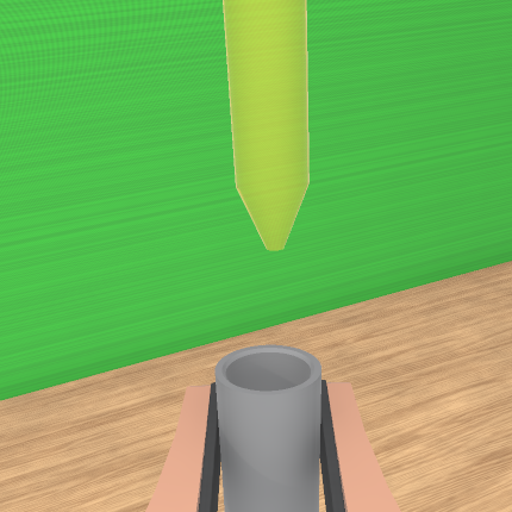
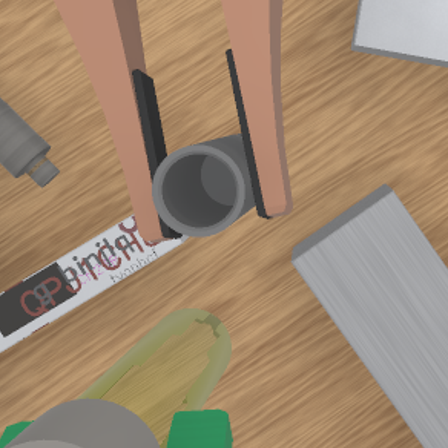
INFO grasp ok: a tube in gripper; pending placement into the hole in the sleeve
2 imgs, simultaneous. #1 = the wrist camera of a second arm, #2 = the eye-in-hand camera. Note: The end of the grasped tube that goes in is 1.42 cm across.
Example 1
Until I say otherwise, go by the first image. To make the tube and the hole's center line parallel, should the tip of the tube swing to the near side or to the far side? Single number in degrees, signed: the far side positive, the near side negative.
-1
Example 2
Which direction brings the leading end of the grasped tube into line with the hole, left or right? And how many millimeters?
2 mm left
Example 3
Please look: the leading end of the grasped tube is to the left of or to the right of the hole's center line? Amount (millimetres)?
2 mm right
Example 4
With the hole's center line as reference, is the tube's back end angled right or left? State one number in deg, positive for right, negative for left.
-1
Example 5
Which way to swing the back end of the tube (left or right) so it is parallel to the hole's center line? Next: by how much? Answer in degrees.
1° right
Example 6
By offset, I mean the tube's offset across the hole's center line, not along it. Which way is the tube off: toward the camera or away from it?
Away from the camera, 25 mm.
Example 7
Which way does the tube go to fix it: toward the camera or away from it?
Toward the camera, 25 mm.
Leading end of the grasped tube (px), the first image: (275, 248)
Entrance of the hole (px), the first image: (268, 367)
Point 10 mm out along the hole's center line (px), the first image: (266, 314)
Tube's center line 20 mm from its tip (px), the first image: (270, 144)
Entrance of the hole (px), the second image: (198, 191)
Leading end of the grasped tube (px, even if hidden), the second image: (203, 332)
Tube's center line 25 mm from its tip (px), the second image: (176, 365)
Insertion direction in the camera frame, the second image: [-0.02, -0.07, 1.00]
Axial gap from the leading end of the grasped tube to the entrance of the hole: 14 mm
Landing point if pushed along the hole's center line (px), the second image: (217, 316)
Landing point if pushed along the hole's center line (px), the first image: (276, 312)
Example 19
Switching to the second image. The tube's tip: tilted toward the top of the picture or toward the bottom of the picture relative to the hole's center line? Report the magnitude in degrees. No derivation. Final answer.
1° down
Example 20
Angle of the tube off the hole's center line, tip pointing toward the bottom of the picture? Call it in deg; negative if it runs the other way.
1
